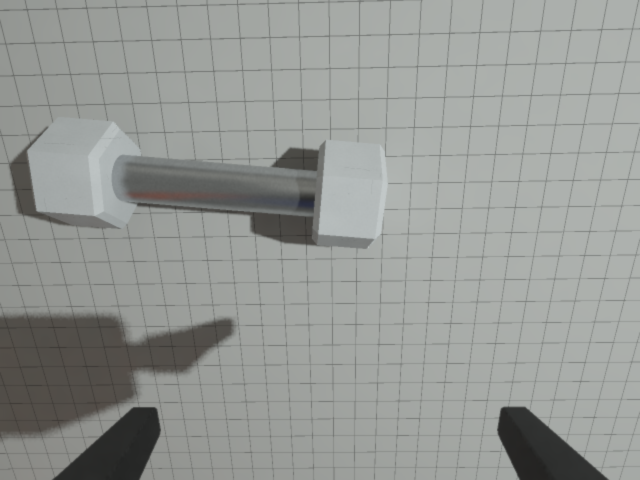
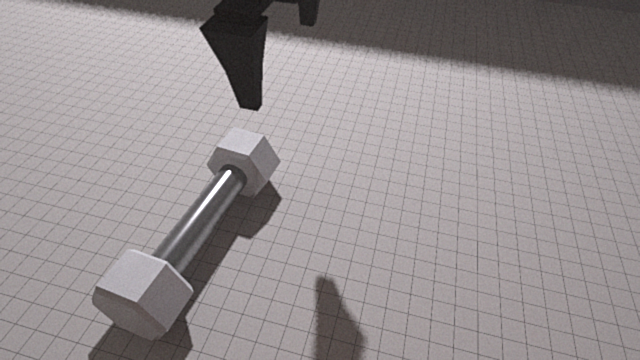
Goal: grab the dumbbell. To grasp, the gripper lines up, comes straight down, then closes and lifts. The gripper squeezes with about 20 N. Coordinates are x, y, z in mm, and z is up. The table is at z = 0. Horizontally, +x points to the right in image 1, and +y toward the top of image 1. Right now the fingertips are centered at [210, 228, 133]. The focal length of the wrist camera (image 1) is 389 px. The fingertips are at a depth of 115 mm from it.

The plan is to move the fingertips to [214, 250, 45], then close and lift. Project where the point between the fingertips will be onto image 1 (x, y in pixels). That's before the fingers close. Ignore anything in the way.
[335, 247]

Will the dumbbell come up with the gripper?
No.

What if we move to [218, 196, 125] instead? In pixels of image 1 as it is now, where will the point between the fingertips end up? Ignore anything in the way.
[349, 476]
